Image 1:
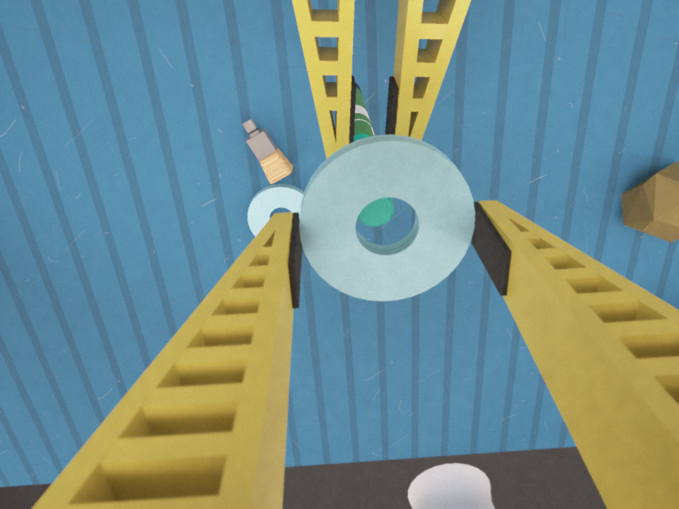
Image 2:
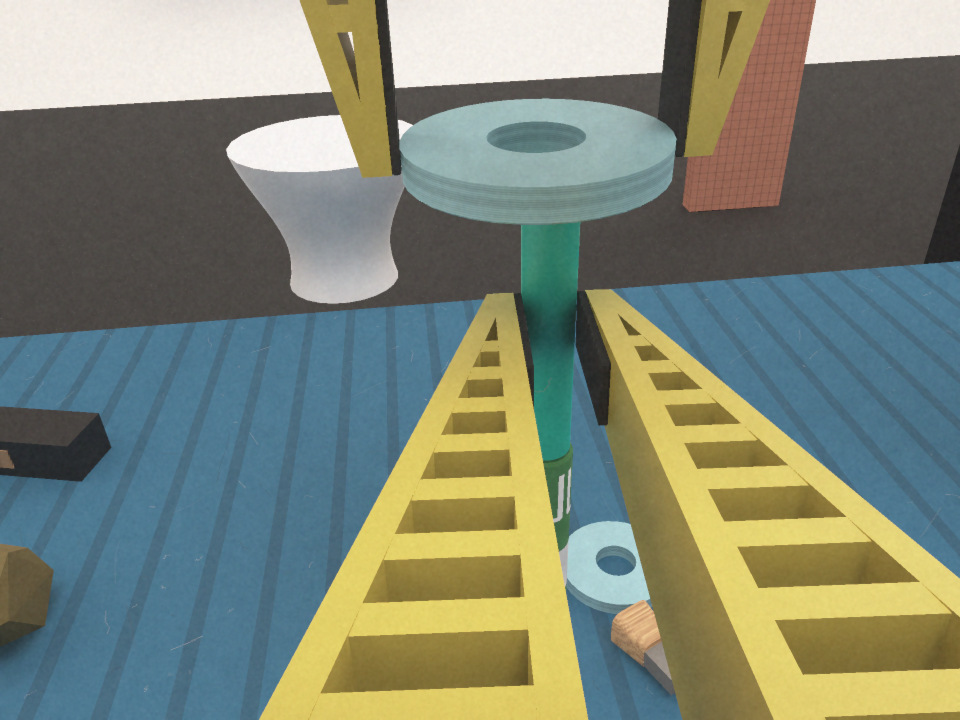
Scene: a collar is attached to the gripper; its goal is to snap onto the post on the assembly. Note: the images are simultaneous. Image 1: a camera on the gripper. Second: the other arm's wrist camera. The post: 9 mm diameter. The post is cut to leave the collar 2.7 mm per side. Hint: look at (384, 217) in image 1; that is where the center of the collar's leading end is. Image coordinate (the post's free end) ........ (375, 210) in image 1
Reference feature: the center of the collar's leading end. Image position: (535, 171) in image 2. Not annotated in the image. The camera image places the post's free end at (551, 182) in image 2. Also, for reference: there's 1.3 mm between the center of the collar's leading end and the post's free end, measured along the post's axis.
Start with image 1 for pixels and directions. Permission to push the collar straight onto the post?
Yes. It's lined up and straight, so guide it straight on.
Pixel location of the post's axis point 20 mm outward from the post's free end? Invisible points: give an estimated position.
(384, 249)
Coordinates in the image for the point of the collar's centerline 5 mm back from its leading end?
(387, 226)
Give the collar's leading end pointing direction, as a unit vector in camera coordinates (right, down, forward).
[-0.03, -0.47, 0.88]
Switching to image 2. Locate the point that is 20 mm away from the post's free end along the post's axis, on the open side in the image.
(554, 37)
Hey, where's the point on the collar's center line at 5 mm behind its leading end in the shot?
(536, 137)
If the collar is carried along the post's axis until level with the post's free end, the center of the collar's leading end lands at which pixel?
(535, 179)
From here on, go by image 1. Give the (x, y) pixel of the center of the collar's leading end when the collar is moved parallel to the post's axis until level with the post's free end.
(384, 215)
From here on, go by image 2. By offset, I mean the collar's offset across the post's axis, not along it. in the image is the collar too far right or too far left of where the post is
too far left
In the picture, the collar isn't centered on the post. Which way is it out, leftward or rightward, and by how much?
Leftward, 2.3 mm
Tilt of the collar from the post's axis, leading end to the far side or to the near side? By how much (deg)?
0 degrees
